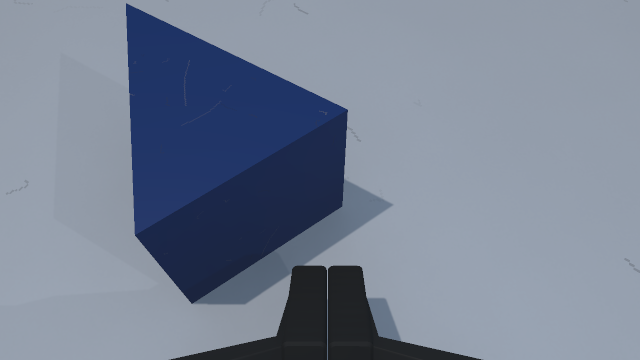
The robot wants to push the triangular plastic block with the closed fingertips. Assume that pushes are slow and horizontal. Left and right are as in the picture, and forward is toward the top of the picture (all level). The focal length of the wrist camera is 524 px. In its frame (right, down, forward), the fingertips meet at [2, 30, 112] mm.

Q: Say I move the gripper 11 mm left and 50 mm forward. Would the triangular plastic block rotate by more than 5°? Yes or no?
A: Yes
